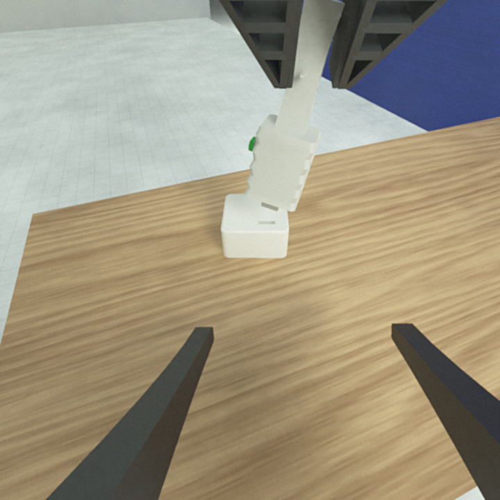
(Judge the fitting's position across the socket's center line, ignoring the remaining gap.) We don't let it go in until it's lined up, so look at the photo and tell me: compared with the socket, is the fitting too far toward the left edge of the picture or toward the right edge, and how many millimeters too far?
Toward the right edge, 1.3 mm

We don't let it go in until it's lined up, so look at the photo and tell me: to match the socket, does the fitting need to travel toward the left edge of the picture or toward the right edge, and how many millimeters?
Toward the left edge, 1.3 mm

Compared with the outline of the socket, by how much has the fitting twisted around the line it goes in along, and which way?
Clockwise, 16.4°.

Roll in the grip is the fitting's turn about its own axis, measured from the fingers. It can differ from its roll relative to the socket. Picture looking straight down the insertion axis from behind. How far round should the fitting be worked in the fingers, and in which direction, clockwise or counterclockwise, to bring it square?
16.4° counterclockwise

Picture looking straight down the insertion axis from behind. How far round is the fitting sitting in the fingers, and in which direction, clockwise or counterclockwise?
16.4° clockwise

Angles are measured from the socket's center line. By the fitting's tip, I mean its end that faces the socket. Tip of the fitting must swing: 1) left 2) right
2

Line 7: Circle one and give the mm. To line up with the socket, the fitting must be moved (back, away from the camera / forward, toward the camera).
Back, away from the camera, 13.5 mm

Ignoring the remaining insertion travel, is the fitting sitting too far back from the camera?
No.
